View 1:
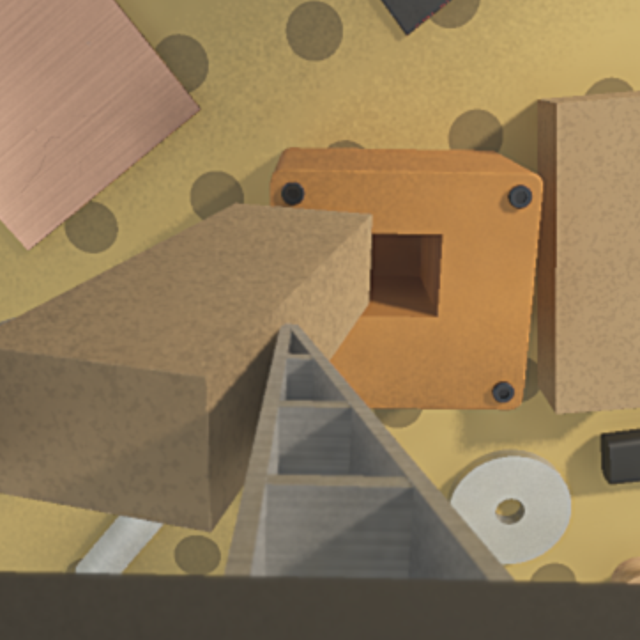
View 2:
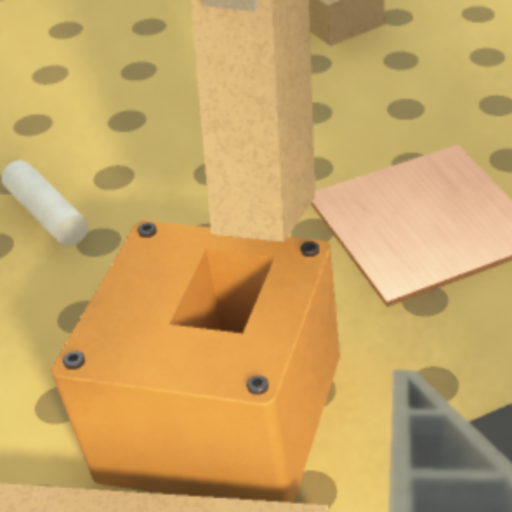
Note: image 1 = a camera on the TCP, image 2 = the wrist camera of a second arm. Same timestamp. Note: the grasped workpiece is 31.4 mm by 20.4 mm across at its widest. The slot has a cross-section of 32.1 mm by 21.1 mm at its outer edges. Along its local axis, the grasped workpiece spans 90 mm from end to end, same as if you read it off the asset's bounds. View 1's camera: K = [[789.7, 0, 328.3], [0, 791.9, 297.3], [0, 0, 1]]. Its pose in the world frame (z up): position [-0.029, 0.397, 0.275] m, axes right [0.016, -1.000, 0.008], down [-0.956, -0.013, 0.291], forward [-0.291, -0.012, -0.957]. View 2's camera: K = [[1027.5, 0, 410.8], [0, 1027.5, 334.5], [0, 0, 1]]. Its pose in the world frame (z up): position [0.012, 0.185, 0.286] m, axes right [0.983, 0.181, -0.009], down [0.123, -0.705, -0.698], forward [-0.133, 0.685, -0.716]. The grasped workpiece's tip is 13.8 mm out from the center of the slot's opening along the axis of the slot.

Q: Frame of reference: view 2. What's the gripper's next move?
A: Tilt the grasped workpiece's tail end 5 degrees to the left and 15 degrees toward the viewer, pivoting on its tip. Move the grasped workpiece 0.0149 m to the left and 0.0128 m toward the viewer. Then push it straight in.

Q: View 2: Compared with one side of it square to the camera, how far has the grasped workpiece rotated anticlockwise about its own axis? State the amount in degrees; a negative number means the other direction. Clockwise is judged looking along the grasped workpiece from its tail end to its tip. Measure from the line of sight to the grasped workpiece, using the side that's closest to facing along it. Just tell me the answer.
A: -19
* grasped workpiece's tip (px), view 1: (302, 253)
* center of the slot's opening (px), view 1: (375, 275)
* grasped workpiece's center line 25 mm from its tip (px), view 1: (265, 284)
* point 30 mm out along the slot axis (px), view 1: (384, 313)
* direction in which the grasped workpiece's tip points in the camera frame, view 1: [0.26, -0.30, 0.92]
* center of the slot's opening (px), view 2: (223, 289)
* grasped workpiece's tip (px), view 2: (265, 215)
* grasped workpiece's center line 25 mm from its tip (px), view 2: (260, 130)
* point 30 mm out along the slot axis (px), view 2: (207, 205)
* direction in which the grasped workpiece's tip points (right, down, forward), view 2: [-0.02, 0.86, 0.51]
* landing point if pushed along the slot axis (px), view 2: (270, 252)
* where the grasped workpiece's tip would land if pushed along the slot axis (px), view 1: (303, 239)
